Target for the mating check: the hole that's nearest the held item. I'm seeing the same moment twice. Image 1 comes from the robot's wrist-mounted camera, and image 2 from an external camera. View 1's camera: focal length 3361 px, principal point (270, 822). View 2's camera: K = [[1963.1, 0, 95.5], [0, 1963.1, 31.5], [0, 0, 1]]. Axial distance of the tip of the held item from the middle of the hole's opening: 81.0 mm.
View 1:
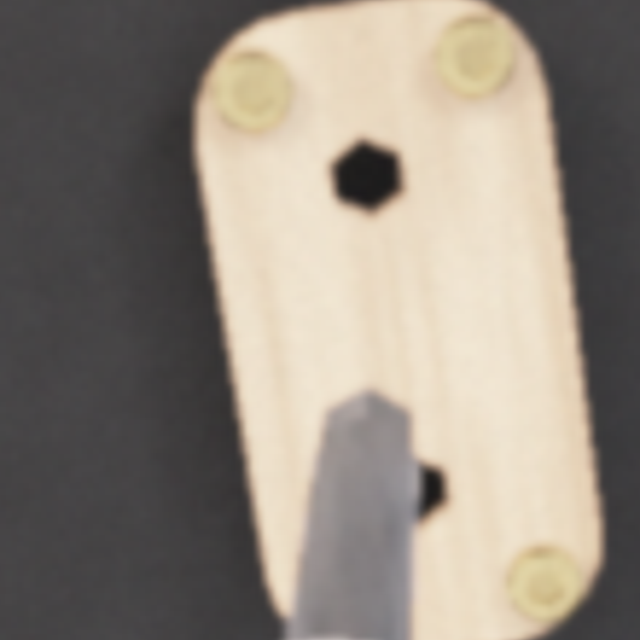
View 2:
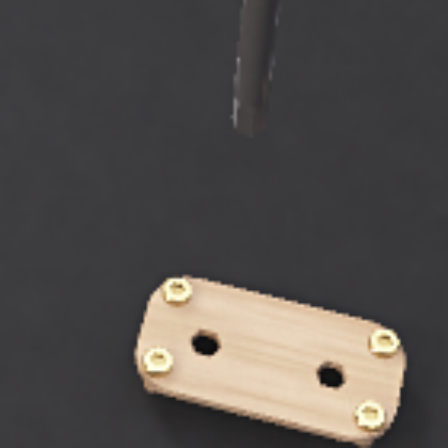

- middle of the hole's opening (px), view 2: (205, 342)
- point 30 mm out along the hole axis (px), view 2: (220, 268)
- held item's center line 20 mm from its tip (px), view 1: (361, 511)
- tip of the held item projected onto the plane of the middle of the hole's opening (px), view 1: (359, 180)
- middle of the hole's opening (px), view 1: (367, 179)

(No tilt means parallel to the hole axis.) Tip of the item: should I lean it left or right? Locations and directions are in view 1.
Left.

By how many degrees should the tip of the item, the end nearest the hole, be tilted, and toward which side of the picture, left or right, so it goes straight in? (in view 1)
2° to the left
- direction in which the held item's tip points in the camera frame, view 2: [0.00, 0.64, 0.77]
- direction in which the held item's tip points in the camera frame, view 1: [0.05, -0.33, 0.94]
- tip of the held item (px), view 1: (368, 434)

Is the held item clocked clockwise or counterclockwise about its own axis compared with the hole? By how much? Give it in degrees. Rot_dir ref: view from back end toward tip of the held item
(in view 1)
9° clockwise
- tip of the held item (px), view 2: (248, 124)

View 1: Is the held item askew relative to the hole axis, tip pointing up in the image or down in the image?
down

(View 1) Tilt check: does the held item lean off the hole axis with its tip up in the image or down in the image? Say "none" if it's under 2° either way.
down
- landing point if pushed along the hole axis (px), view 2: (205, 345)
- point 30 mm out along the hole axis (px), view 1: (370, 256)

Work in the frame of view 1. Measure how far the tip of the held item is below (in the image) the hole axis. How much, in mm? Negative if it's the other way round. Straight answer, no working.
0

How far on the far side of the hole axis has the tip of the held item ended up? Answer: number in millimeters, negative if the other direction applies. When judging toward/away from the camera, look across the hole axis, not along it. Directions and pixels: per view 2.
-1
